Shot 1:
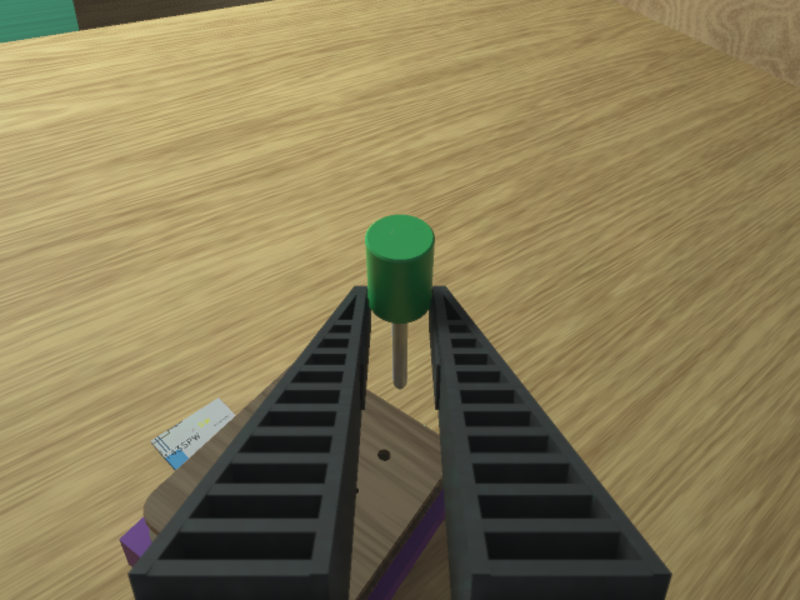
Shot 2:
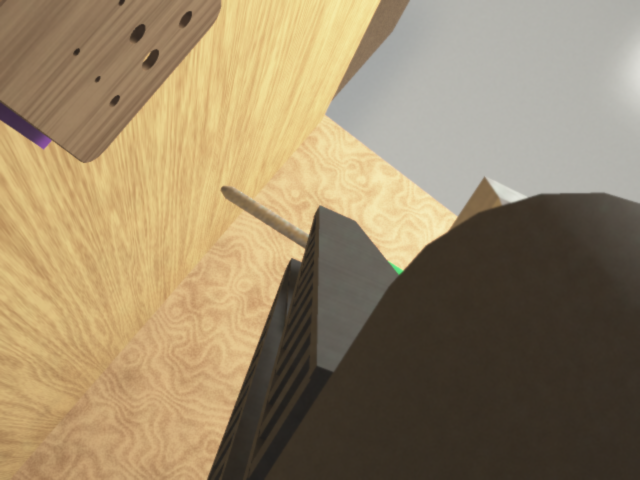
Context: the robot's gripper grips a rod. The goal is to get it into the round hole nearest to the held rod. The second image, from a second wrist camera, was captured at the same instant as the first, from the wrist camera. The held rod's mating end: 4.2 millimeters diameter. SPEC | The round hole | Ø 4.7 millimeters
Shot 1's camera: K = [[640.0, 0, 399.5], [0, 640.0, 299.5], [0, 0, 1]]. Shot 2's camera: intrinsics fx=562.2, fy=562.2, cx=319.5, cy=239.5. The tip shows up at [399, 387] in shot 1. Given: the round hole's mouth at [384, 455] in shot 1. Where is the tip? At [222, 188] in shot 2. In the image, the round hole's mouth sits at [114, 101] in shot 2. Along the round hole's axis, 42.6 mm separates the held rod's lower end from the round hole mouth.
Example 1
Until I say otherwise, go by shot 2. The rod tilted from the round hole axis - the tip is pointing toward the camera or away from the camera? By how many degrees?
away, 7°
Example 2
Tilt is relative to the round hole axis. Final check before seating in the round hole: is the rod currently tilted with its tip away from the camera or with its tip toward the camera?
It is tilted with its tip 7° away from the camera.
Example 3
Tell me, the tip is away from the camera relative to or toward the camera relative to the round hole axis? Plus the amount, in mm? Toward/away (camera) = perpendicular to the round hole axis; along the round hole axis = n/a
toward, 2.8 mm
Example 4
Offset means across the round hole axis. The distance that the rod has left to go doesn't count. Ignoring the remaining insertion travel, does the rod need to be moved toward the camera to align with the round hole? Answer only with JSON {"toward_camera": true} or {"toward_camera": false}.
{"toward_camera": false}
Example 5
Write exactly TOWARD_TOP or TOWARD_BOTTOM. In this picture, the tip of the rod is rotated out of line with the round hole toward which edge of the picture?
TOWARD_BOTTOM
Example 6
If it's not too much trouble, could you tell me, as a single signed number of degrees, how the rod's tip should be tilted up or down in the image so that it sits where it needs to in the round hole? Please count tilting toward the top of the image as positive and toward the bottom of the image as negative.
+5°
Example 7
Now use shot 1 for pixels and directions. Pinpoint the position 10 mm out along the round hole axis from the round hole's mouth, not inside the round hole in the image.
[387, 439]
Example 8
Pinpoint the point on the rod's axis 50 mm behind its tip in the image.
[399, 270]
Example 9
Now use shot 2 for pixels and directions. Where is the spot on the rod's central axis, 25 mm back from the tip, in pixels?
[291, 232]
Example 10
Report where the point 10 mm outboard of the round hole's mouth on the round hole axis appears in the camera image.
[140, 121]
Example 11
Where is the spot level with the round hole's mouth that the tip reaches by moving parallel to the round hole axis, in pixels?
[109, 101]
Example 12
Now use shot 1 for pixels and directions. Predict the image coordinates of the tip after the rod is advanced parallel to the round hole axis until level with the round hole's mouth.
[383, 462]
